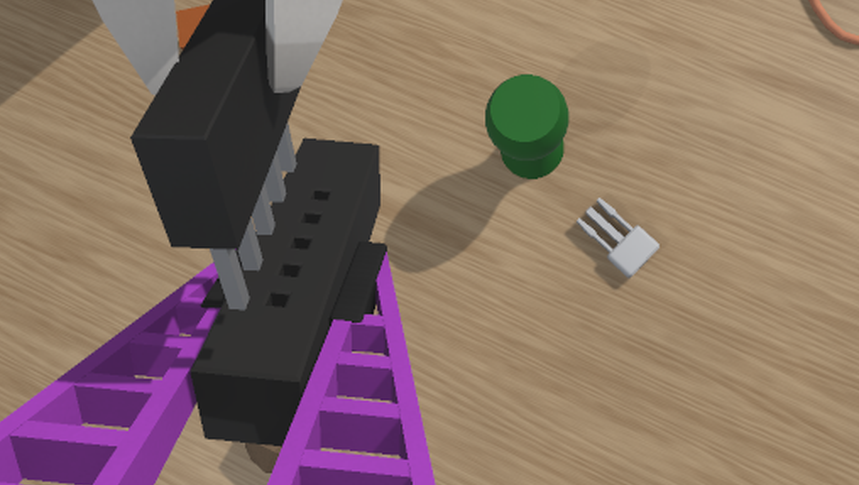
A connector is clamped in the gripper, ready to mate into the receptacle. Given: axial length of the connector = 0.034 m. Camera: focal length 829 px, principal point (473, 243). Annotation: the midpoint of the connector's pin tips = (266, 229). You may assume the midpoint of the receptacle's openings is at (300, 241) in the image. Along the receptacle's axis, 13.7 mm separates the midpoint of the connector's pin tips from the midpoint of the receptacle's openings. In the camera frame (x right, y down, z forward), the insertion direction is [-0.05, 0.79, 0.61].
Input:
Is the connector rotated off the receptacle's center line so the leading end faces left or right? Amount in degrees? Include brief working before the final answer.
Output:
Leading end at (266, 229)
30 mm back along its center line: (224, 70)
If it were straight, that would be at (245, 58)
The difference has a component of 21.0 px left
At about 7.47 px/mm, that's 21.0 / 7.47 = 2.8 mm
Its tail end leans asin(2.8 / 30) = 5° that way, so its leading end points right
So: right, 5 degrees
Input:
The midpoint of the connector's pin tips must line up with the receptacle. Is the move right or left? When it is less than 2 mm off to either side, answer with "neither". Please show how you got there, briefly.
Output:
Leading end at (266, 229), receptacle at (300, 241)
Gap along the axis ≈ 13.7 mm
Pushed straight in, it lands at (273, 293)
Its miss has a component of 31.8 px left
Scale that way ≈ 5.72 px/mm
Offset = 31.8 / 5.72 = 5.6 mm
So: right
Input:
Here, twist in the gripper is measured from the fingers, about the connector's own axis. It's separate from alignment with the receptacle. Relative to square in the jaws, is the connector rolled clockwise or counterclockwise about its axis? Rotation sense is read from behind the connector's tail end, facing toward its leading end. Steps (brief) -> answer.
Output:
Across its leading end, its midline runs from (258, 229) to (273, 230)
Square in the fingers, that would run from (258, 231) to (273, 227)
So it's rolled about 27° clockwise
So: clockwise
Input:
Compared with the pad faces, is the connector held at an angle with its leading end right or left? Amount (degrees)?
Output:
right, 11 degrees
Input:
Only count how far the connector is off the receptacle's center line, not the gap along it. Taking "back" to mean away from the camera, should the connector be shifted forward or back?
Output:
back
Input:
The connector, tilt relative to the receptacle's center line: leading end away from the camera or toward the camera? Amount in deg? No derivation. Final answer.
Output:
away, 5 degrees
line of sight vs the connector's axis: 49 degrees
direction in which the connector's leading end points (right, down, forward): [0.01, 0.72, 0.70]
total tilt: 8 degrees
